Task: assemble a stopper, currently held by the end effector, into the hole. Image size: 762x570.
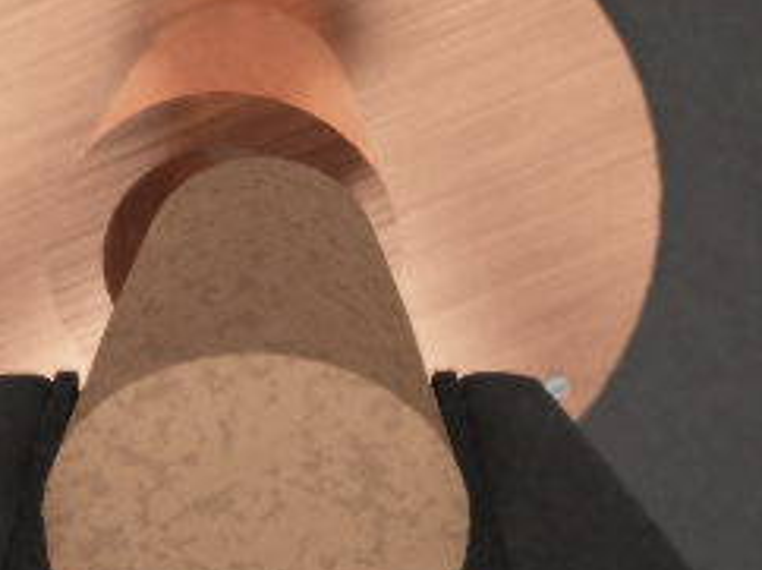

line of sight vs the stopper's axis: 32°
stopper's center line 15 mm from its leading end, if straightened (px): [261, 357]
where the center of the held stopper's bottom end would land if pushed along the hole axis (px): [261, 226]

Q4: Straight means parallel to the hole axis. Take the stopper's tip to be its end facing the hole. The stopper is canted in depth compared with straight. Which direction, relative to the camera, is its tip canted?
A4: Toward the camera
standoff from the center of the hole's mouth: 8 mm
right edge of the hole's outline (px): [346, 269]

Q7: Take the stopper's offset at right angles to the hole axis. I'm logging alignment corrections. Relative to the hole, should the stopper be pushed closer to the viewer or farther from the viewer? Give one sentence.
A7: It should be pushed farther from the viewer.
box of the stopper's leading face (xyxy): [144, 157, 379, 362]
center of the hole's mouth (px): [224, 263]
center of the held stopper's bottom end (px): [261, 264]
